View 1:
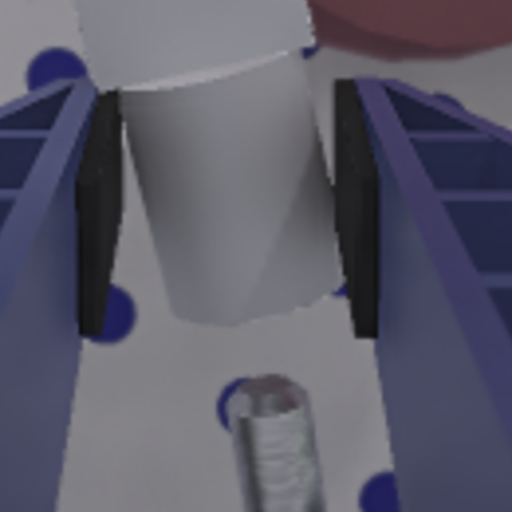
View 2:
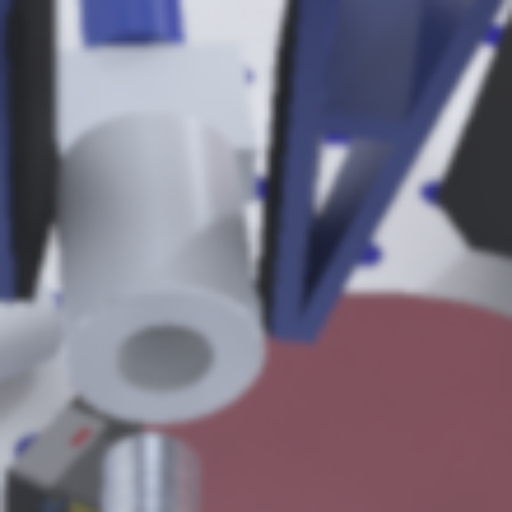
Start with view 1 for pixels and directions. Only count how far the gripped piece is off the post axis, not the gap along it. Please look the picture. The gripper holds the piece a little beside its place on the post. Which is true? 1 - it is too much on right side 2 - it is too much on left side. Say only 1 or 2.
1
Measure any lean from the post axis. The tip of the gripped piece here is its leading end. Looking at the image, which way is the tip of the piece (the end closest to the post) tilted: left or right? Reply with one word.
right
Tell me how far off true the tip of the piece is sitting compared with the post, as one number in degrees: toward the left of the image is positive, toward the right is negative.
-4.2°
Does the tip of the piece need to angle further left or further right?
Further left
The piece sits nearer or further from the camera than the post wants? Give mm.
Nearer, 0.9 mm.
